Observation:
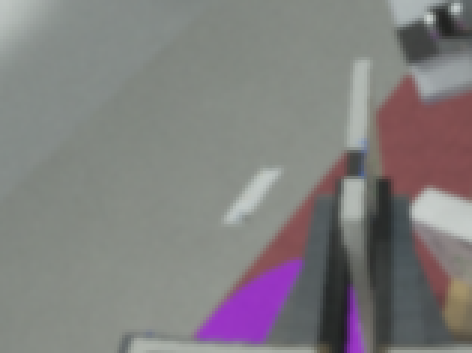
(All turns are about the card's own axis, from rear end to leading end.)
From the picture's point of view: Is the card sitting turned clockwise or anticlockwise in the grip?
Anticlockwise
